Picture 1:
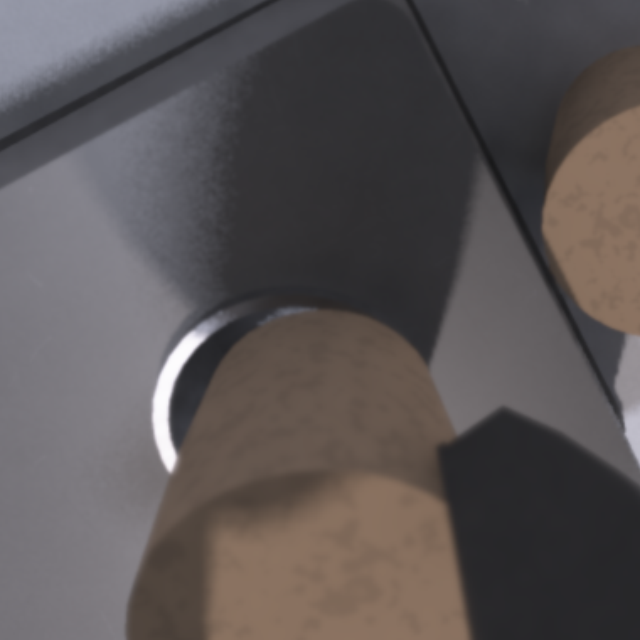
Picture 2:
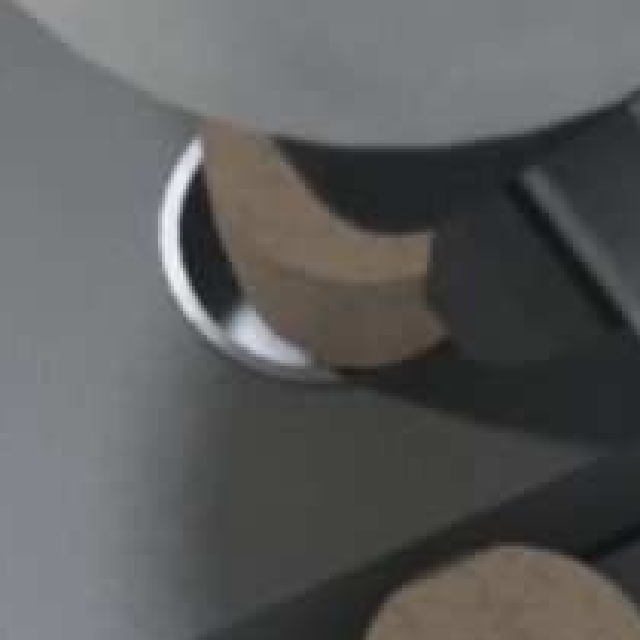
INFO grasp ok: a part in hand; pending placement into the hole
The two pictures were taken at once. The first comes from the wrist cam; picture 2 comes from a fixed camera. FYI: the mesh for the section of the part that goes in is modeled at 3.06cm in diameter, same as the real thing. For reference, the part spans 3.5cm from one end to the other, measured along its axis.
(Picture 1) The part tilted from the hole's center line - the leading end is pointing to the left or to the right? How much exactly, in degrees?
1° left
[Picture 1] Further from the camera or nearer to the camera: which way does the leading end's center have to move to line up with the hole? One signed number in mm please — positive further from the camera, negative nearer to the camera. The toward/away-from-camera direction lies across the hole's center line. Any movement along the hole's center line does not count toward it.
4.7
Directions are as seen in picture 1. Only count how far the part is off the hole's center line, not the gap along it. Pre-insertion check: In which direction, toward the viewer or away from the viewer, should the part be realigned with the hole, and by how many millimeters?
Away from the viewer, 4.7 mm
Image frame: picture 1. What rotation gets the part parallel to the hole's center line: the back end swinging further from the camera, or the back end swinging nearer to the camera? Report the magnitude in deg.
0°
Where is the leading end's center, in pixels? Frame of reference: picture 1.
(322, 414)
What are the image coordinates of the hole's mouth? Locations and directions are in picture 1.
(294, 421)
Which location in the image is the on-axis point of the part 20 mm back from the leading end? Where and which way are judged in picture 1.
(322, 521)
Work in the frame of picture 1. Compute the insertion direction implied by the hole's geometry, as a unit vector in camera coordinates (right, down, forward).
[-0.04, -0.36, 0.93]
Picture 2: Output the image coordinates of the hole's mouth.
(318, 230)
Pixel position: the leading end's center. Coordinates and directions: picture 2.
(359, 246)
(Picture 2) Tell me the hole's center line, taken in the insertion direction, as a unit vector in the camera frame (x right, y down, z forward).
[-0.01, 0.45, 0.89]
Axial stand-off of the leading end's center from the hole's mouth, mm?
5.9 mm
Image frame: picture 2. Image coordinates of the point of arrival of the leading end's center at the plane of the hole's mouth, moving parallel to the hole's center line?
(357, 265)
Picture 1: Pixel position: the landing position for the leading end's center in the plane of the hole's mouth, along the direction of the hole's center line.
(323, 389)
